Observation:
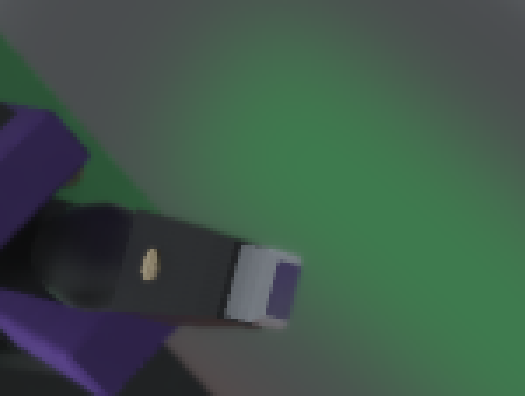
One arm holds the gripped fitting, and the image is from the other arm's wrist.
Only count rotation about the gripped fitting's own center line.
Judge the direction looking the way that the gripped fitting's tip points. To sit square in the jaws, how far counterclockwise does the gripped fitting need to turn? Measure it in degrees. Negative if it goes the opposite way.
31

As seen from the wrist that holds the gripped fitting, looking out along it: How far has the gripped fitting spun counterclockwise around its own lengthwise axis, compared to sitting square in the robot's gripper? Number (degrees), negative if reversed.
-31

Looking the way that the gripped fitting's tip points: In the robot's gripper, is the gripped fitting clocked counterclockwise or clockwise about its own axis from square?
clockwise
